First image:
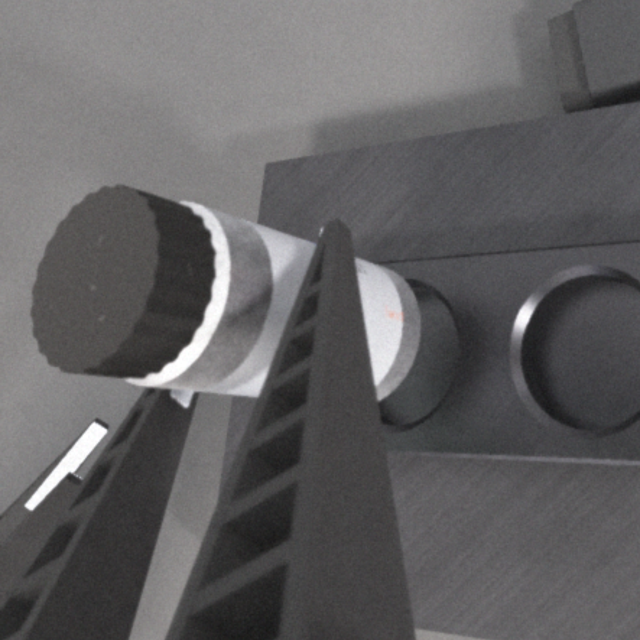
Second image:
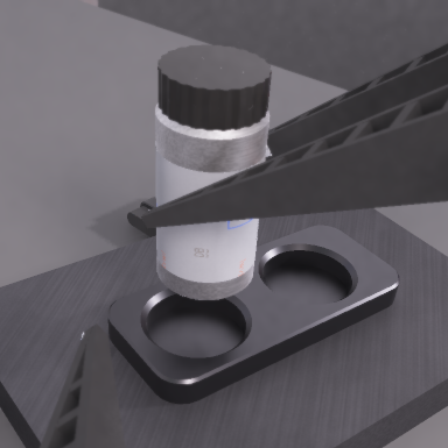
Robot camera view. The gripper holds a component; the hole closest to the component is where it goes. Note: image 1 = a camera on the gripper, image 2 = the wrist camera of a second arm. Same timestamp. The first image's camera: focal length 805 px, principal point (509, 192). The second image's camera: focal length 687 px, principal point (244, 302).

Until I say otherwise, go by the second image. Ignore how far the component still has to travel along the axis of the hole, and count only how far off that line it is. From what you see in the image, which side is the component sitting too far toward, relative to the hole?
The right
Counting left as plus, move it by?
2.1 mm
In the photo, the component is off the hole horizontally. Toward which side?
The right side
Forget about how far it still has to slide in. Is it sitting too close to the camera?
No
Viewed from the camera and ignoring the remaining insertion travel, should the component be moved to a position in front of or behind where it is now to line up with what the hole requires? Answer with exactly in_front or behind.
in_front
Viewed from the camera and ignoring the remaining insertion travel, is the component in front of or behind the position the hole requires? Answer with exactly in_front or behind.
behind
